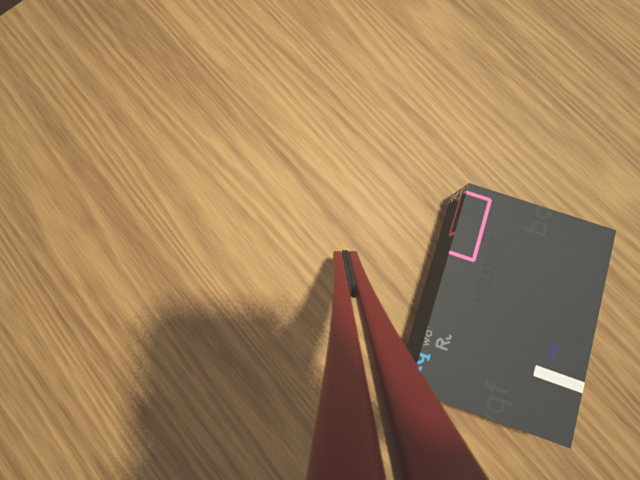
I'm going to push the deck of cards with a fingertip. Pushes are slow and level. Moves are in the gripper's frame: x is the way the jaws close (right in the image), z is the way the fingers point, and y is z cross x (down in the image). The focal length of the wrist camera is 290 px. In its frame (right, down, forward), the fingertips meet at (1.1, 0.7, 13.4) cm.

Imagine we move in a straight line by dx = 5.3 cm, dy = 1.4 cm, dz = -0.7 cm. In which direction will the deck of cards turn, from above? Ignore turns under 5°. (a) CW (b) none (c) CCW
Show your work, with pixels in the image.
The push goes from (344, 255) to (461, 290).
In the image, it goes mostly right.
The center of mass is at (503, 305).
The push's line passes through the center of mass.
Pushing right, through the center of mass, slides it with almost no turn.
Answer: b

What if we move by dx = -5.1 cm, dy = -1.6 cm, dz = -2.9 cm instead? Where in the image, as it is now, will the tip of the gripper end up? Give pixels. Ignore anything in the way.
(206, 245)
